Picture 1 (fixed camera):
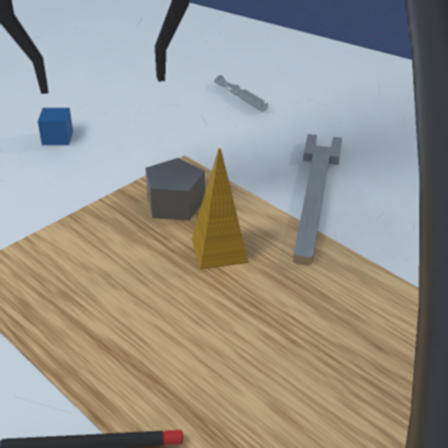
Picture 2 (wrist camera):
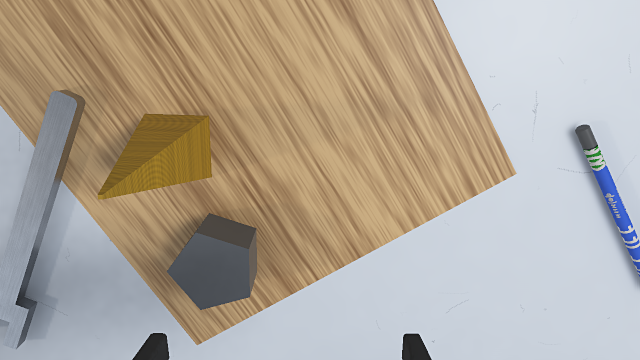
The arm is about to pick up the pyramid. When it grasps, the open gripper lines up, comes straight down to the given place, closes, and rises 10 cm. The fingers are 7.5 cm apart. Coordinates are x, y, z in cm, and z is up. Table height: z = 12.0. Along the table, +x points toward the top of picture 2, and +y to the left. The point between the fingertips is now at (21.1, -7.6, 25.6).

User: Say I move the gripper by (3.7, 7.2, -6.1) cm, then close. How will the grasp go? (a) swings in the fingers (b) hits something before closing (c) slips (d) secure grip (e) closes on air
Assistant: d

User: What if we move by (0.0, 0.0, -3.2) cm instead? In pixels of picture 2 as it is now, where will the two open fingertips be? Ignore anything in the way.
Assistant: (196, 291) and (386, 291)

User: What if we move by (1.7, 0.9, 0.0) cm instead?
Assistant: (134, 301) and (378, 301)

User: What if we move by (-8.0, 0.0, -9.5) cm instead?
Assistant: (237, 351) and (363, 351)

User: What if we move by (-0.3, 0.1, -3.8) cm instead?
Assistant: (199, 289) and (382, 289)

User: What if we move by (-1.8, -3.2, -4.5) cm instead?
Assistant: (282, 311) and (453, 311)

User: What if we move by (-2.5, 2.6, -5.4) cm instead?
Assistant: (158, 312) and (320, 312)
